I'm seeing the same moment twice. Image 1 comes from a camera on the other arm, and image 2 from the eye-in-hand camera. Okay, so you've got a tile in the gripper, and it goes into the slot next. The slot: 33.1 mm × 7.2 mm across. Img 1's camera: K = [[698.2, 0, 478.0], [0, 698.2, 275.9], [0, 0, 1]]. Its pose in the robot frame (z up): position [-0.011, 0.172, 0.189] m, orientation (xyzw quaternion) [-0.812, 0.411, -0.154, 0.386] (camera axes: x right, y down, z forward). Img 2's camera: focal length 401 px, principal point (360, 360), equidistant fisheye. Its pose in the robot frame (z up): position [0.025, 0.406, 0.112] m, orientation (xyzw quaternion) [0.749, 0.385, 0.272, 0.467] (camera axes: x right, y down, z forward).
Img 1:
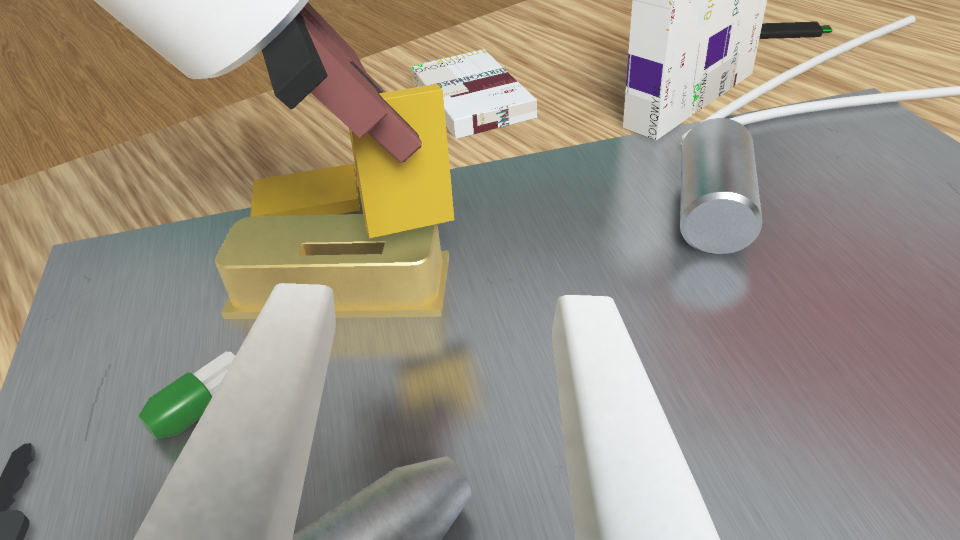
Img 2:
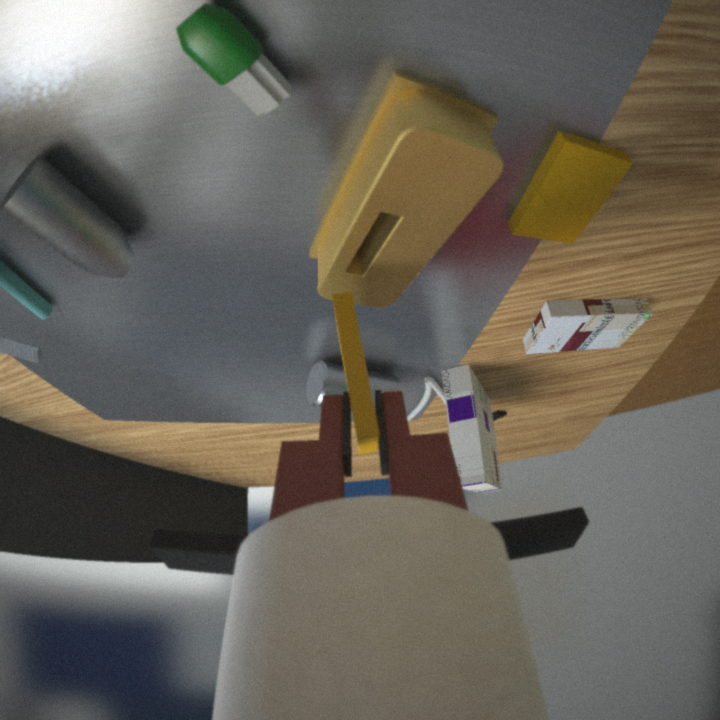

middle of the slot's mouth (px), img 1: (341, 248)
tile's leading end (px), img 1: (410, 225)
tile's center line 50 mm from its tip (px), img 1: (393, 96)
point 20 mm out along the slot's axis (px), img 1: (331, 206)
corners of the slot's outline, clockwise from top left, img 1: (302, 243), (384, 241), (381, 253), (298, 254)
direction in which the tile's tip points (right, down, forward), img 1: [0.06, 0.84, 0.55]
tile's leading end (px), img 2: (344, 314)
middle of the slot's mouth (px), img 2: (370, 247)
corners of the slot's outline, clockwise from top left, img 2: (380, 212), (401, 217), (362, 276), (344, 273)
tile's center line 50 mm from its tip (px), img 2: (367, 443)
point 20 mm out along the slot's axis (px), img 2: (374, 295)
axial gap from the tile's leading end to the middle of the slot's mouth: 10 mm
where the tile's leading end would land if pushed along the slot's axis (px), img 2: (343, 292)
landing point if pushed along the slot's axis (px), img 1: (413, 246)
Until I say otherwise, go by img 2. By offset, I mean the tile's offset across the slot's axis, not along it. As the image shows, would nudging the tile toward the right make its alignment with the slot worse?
No
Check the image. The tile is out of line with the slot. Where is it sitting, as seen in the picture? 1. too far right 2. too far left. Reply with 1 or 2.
2
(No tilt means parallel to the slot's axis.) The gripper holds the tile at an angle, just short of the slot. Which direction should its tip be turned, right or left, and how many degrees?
Right, 7 degrees
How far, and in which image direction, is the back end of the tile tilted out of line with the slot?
7° to the right
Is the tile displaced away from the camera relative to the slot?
Yes
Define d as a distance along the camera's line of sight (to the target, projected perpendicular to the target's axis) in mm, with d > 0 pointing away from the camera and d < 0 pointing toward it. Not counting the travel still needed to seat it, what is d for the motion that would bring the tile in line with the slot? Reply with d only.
-26
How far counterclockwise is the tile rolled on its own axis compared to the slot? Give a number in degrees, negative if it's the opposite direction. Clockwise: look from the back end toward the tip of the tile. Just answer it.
22
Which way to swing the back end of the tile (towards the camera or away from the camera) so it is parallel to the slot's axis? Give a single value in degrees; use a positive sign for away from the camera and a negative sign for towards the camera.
-3
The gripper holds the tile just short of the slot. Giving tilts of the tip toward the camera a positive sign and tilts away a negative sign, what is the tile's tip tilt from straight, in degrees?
+3°
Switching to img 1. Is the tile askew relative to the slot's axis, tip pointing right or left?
left
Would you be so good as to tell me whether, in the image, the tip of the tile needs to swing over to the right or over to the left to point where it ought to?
It needs to swing 2° over to the right.
